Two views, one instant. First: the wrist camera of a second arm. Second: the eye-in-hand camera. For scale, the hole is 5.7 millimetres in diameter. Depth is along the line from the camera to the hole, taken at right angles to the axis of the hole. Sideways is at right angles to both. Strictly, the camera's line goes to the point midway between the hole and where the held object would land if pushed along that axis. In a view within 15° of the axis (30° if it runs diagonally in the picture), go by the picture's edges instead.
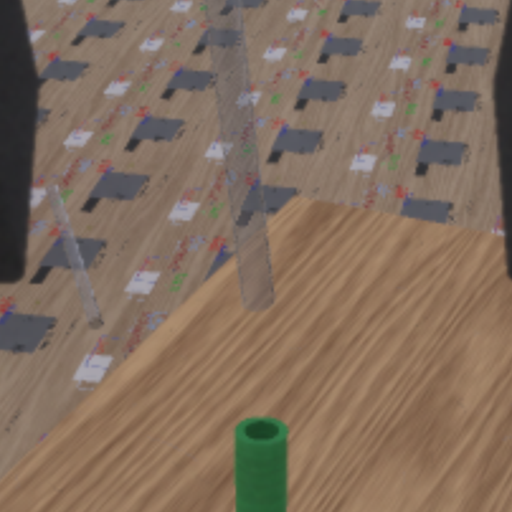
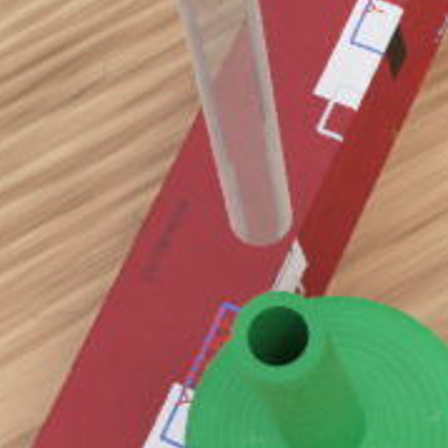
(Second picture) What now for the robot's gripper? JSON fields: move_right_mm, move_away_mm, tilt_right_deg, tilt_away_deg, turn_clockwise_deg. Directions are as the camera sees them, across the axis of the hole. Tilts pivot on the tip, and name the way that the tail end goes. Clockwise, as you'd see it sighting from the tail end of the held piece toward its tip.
{"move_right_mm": -3.2, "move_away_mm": -1.1, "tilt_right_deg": -4, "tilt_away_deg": 5, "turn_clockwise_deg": 0}

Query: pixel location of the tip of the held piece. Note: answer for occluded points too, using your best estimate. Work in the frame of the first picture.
[258, 302]

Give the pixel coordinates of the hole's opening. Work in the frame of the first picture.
[261, 430]

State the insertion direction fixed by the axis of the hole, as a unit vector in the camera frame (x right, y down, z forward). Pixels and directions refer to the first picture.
[-0.01, 0.84, 0.54]

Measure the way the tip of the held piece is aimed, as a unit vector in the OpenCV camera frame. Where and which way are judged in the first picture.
[0.10, 0.83, 0.55]

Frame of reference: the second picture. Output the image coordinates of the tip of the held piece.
[260, 216]

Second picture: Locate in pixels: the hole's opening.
[277, 336]

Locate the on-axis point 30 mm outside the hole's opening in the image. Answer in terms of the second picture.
[220, 224]

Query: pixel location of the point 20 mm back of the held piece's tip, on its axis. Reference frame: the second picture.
[244, 135]

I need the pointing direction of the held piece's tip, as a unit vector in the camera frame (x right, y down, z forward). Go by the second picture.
[0.12, 0.41, 0.90]

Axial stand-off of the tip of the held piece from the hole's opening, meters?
0.0252 m

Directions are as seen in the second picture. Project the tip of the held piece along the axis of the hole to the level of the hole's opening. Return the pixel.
[304, 310]

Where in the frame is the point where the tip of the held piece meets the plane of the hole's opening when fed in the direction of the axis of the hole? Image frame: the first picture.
[258, 441]

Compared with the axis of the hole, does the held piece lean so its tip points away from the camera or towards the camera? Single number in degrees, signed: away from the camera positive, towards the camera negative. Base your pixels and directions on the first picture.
1
